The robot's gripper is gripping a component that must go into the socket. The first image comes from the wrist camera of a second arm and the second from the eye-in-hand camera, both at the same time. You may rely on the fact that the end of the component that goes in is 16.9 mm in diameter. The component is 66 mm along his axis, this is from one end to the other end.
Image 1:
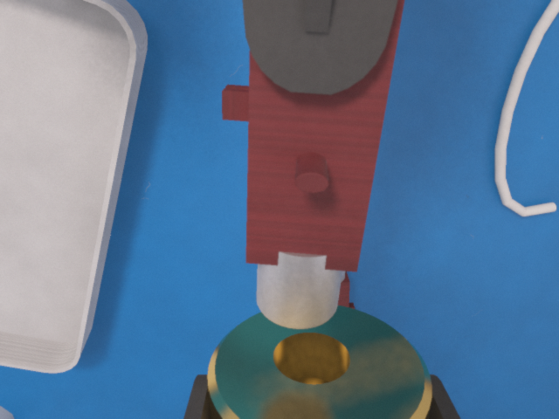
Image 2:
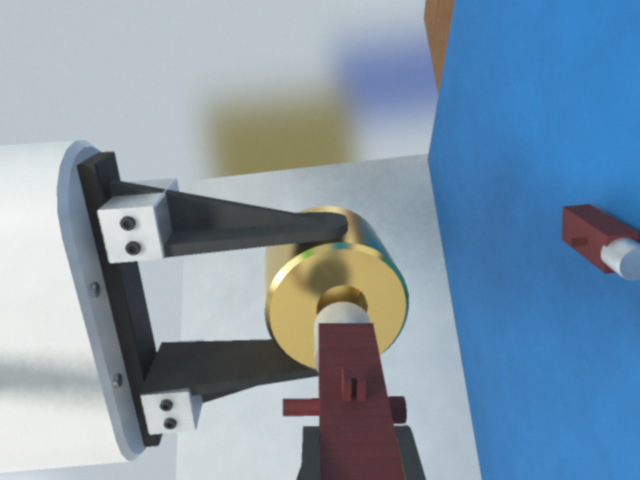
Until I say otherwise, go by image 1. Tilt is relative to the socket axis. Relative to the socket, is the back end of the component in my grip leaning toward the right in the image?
Yes
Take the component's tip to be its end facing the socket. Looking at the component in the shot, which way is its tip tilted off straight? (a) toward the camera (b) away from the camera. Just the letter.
b
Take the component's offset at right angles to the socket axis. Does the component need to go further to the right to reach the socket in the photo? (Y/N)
Y
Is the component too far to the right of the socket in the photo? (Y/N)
N
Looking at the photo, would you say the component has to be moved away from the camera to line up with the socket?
Yes
